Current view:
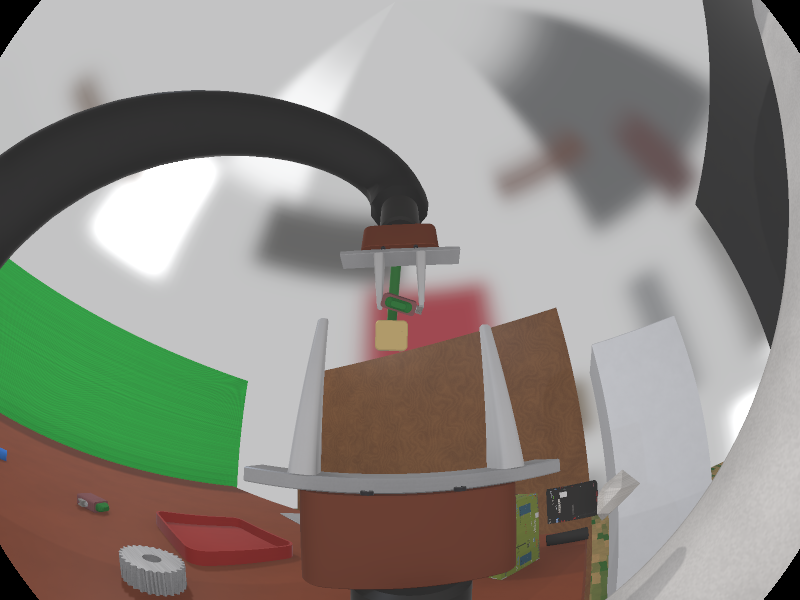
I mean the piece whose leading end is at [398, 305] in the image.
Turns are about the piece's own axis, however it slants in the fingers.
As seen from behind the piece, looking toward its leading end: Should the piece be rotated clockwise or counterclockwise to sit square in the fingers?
clockwise

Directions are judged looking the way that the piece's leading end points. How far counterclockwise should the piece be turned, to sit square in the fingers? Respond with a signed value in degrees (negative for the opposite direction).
-20
